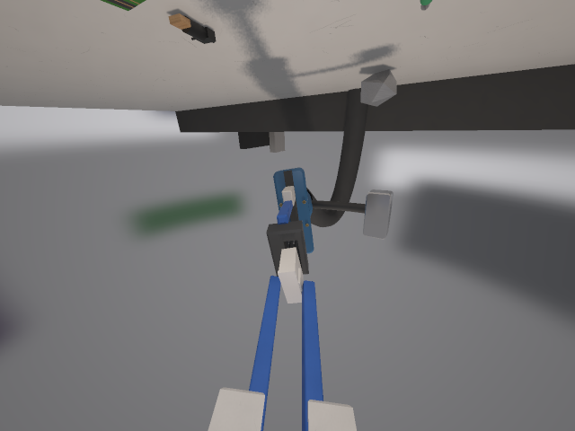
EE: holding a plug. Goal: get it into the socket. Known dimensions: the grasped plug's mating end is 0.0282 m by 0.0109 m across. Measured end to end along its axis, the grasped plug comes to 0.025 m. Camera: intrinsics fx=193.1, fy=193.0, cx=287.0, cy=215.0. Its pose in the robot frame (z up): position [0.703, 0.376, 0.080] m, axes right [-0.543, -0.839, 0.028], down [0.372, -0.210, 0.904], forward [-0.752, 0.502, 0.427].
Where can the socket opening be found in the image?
(293, 255)
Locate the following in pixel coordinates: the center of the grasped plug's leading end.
(292, 262)
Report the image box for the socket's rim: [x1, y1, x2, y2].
[283, 240, 302, 269]
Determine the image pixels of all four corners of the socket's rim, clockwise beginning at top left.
(283, 241), (297, 240), (302, 268), (289, 269)
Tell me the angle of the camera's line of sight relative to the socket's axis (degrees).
37.1
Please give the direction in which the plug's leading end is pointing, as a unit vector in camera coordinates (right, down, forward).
[0.07, -0.48, 0.87]
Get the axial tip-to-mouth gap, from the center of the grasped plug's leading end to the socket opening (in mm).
8.6
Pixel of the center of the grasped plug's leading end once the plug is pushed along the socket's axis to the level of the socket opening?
(293, 255)
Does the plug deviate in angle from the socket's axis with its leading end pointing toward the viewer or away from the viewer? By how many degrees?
3.4° toward
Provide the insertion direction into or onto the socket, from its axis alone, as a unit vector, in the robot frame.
[-0.87, 0.49, 0.00]
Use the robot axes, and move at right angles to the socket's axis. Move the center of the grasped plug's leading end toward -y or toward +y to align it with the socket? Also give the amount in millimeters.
0.0 mm
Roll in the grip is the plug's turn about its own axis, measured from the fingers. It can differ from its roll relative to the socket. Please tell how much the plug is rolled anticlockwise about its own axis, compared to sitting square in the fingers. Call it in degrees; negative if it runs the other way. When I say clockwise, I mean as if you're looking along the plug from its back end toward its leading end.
20.3
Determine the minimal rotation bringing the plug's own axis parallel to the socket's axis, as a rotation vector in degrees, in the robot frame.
[2, 3, 0]
